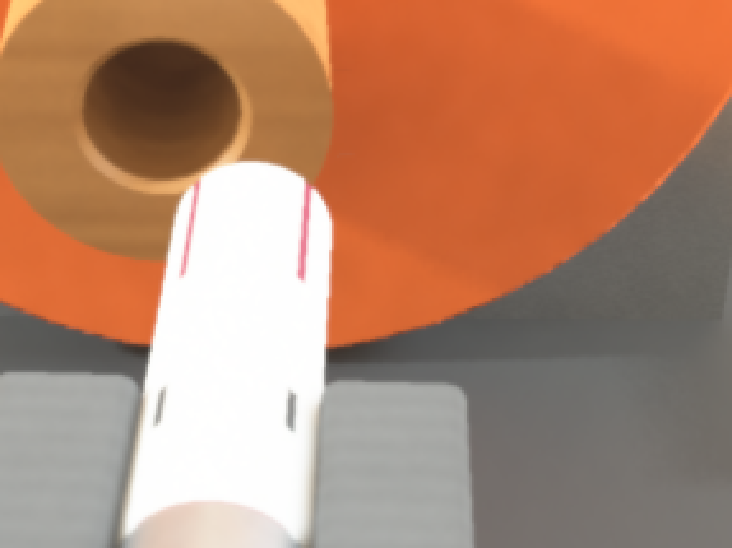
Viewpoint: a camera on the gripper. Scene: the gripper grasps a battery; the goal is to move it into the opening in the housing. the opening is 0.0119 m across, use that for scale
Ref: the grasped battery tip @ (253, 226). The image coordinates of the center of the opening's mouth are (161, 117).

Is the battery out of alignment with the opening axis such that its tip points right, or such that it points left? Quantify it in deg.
3.4 degrees right

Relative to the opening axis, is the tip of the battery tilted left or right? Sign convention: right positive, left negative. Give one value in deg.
3.4
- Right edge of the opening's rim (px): (241, 121)
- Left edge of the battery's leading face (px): (180, 221)
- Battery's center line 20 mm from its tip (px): (232, 404)
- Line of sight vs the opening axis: 28.9 degrees
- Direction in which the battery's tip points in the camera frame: [0.01, -0.50, 0.87]
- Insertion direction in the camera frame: [-0.05, -0.50, 0.87]
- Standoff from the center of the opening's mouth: 14.6 mm
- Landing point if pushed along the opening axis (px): (254, 123)
